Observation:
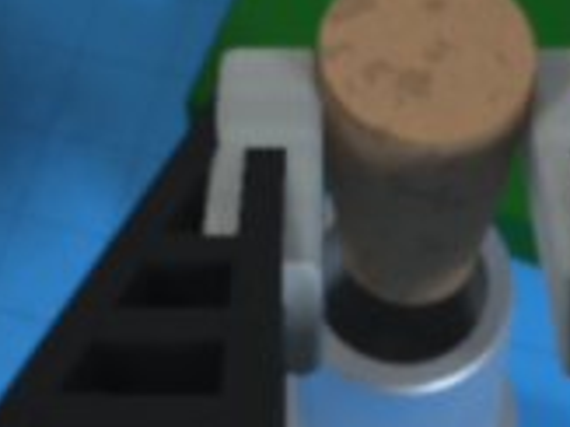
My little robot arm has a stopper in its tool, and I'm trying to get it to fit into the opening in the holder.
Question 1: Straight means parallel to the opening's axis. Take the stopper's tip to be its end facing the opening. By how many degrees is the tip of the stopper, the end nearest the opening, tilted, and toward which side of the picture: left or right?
2° to the left
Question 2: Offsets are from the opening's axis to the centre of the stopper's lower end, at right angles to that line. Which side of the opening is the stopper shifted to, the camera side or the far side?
The far side, 0.8 mm.
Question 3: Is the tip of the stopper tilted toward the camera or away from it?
toward
